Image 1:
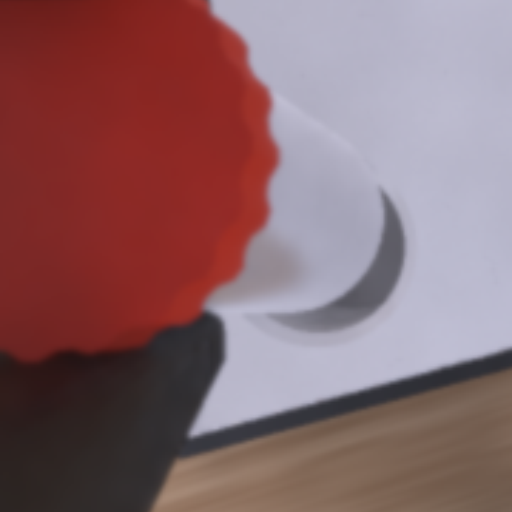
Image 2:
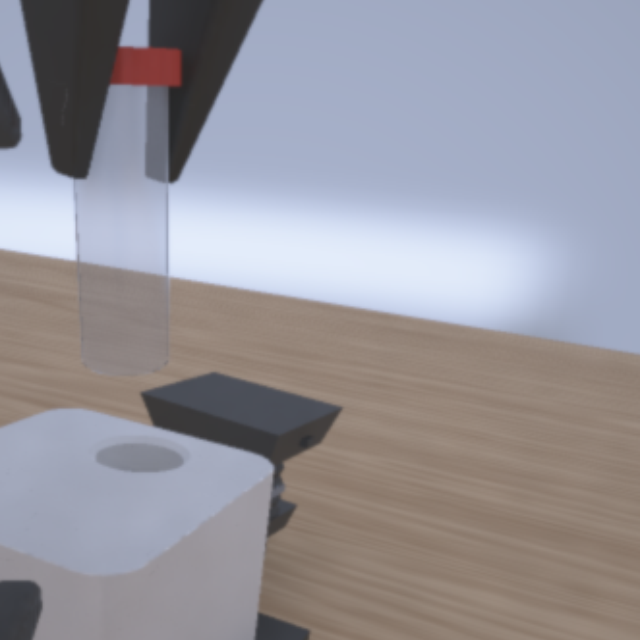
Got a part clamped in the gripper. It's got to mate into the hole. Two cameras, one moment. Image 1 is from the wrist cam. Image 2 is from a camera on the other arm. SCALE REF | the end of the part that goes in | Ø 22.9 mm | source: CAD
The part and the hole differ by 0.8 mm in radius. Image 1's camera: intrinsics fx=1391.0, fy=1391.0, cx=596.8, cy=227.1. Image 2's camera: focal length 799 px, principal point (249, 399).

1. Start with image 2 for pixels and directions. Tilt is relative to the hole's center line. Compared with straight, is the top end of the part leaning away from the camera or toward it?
Toward
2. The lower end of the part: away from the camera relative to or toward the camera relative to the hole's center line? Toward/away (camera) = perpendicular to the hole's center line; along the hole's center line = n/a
toward
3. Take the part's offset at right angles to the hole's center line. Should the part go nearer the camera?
No
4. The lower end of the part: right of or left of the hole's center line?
left
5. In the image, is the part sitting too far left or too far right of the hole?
Left
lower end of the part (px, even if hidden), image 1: (290, 217)
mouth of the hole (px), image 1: (316, 247)
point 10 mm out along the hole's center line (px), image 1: (302, 252)
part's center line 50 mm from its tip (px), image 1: (161, 179)
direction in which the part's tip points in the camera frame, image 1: [0.00, 0.06, 1.00]
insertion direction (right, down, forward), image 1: [-0.02, -0.05, 1.00]
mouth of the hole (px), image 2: (140, 452)
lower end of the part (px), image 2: (125, 362)
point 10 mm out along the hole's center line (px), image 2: (142, 418)
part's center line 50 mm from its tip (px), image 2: (120, 167)
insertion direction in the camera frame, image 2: [-0.10, 0.95, 0.29]
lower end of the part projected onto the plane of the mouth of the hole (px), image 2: (121, 454)
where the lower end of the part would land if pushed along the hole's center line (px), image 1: (328, 209)
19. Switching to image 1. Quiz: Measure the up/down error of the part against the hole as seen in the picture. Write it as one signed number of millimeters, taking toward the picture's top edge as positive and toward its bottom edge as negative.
+5.4 mm
